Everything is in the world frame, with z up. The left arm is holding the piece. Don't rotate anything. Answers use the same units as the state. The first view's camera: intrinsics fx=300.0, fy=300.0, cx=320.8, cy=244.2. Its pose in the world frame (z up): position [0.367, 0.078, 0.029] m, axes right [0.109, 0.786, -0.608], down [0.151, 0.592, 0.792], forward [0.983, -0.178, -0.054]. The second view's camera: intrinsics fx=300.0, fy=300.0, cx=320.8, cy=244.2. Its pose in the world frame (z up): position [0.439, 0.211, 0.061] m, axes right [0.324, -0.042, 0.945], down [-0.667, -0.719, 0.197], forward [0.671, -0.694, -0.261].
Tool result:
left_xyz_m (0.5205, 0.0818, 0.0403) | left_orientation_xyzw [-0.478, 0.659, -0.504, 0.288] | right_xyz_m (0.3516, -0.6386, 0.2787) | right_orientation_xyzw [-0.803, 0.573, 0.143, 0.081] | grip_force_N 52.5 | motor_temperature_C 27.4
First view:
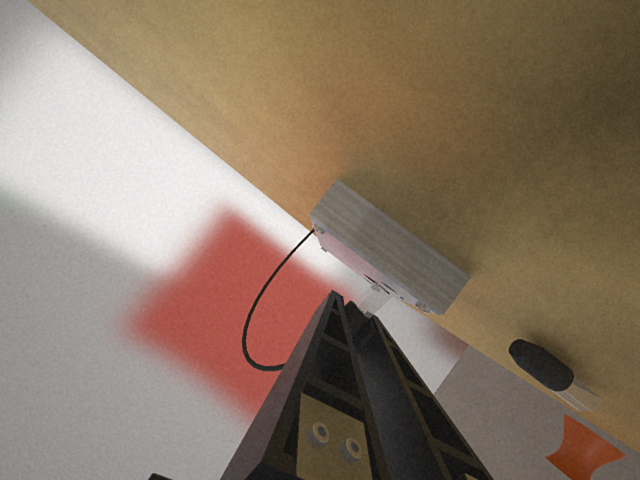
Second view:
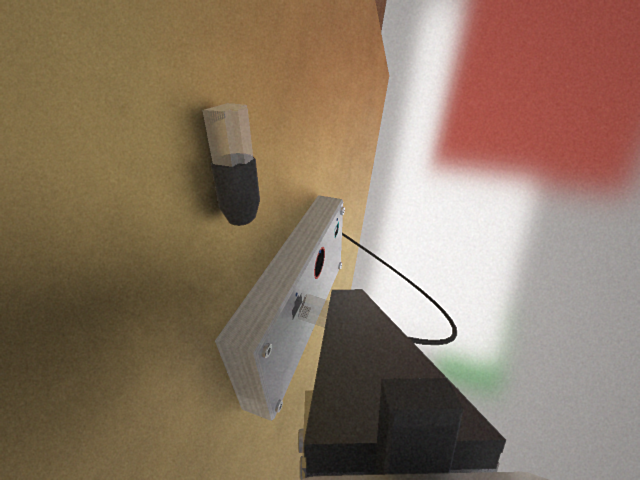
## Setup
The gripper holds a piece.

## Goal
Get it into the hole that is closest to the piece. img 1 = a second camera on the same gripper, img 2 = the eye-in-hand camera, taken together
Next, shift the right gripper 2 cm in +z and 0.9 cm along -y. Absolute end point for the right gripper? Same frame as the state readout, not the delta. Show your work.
Now at (0.3516, -0.6386, 0.2787)
Move by (0.0000, -0.0090, 0.0200)
x: 0.3516 + 0.0000 = 0.3516
y: -0.6386 - 0.0090 = -0.6476
z: 0.2787 + 0.0200 = 0.2987
Answer: (0.3516, -0.6476, 0.2987)
